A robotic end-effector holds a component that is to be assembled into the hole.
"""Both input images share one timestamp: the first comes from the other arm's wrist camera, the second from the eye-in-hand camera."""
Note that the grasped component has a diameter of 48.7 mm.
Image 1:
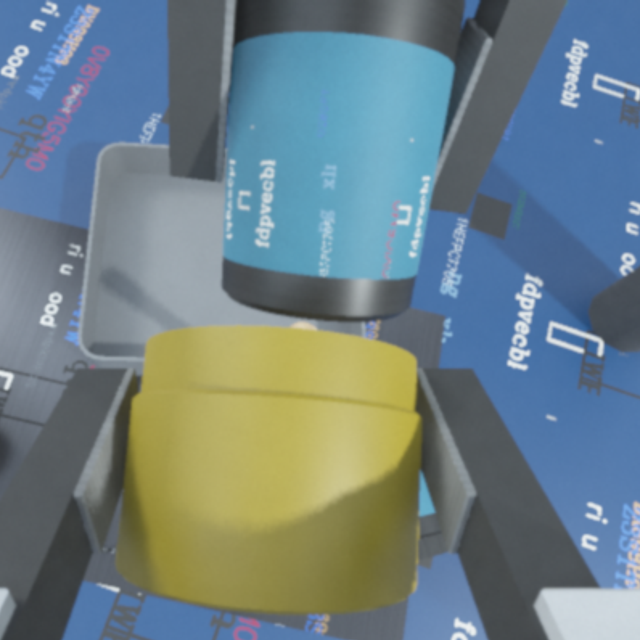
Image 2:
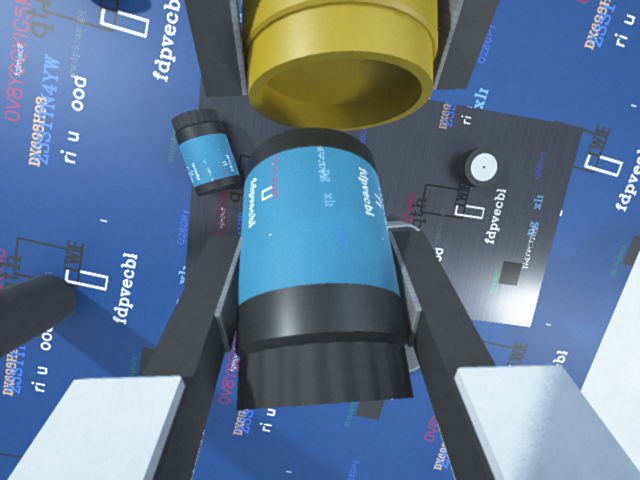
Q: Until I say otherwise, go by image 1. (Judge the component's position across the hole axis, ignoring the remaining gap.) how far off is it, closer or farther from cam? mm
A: farther, 19 mm
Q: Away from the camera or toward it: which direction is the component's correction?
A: Toward the camera.
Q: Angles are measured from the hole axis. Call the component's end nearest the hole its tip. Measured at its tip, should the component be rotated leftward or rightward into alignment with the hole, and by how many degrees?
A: Rightward, 2°
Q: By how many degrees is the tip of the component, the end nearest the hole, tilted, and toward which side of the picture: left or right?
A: 2° to the left
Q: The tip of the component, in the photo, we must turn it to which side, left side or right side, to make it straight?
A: right
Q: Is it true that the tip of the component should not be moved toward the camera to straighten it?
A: No
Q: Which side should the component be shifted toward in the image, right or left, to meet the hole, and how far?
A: Left, 7 mm
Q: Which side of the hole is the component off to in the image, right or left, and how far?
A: Right, 7 mm
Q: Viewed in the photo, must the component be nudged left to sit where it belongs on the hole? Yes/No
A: Yes
